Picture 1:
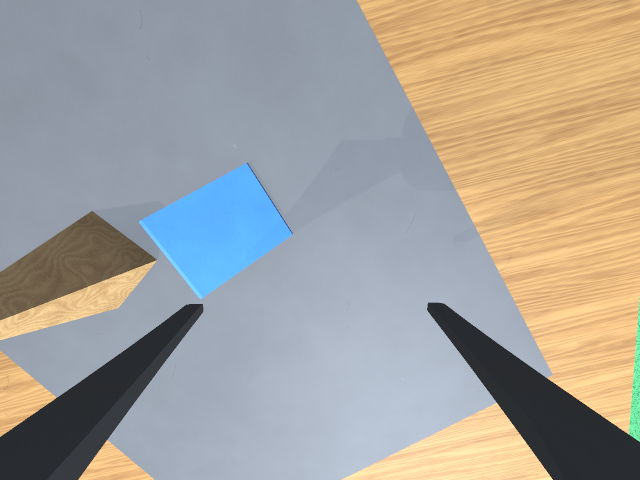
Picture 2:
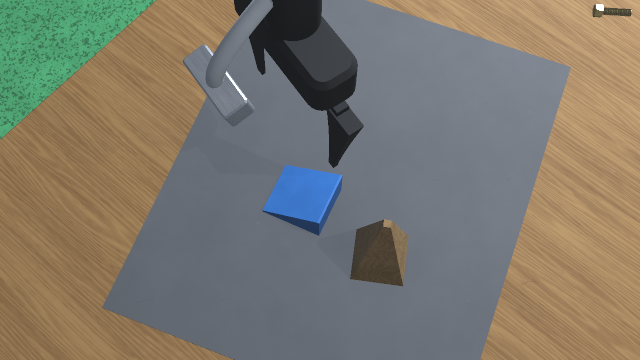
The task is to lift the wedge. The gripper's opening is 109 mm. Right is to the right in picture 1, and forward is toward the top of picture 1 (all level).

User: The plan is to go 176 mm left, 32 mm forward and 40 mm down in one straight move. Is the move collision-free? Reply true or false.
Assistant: false
